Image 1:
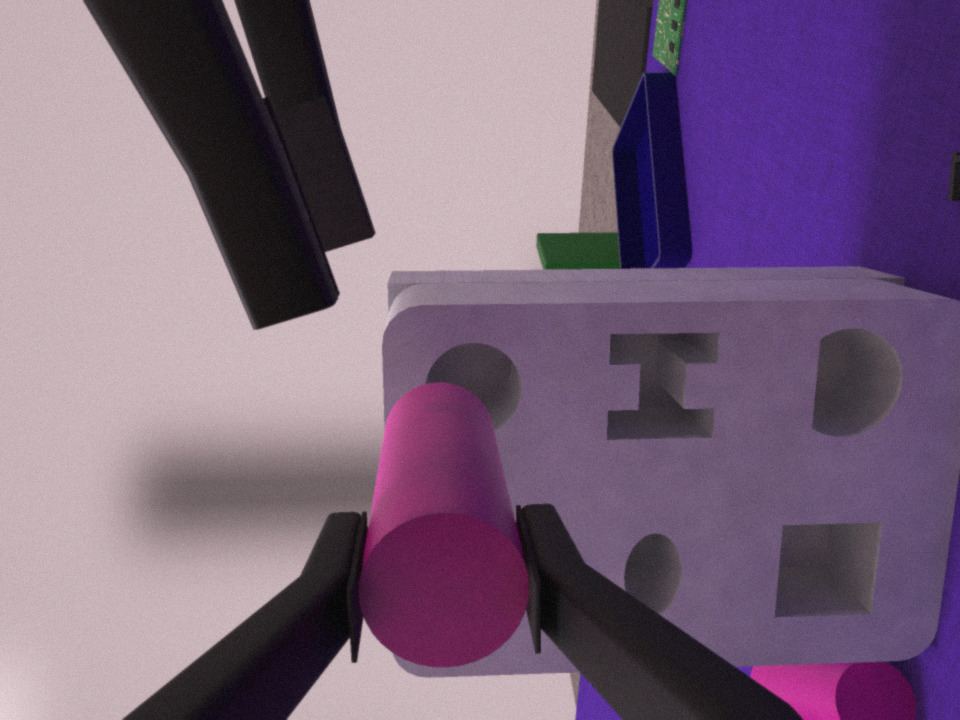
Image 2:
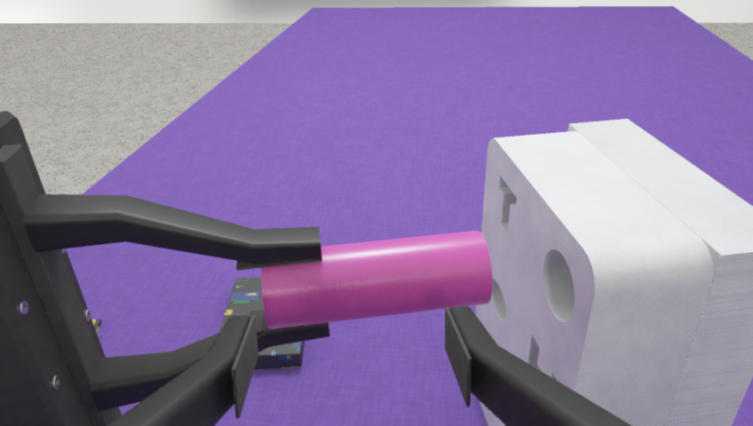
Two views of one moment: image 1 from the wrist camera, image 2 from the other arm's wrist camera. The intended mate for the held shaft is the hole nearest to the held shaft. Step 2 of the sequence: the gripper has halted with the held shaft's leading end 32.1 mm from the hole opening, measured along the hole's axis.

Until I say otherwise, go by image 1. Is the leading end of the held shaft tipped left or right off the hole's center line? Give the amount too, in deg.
0°
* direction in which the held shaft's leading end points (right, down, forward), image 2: [0.99, -0.10, 0.10]
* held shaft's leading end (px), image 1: (439, 434)
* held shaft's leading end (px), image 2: (481, 267)
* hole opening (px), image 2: (557, 285)
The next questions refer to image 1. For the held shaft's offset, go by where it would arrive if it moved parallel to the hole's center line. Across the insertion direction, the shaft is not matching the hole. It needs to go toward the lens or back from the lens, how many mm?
Toward the lens, 2.4 mm.
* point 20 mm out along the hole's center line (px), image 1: (476, 409)
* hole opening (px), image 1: (473, 390)
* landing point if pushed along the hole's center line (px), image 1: (438, 401)
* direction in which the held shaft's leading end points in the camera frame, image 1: [-0.06, -0.24, 0.97]
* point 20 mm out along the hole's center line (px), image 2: (510, 290)
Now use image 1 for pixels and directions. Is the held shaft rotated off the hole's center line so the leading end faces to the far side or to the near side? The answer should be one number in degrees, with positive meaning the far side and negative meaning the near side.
0
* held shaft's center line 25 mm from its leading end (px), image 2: (419, 273)
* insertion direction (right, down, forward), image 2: [0.99, -0.10, 0.10]
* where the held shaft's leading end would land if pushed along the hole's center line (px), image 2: (557, 258)
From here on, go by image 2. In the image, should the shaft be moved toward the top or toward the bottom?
Bottom
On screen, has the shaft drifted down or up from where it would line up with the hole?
Up
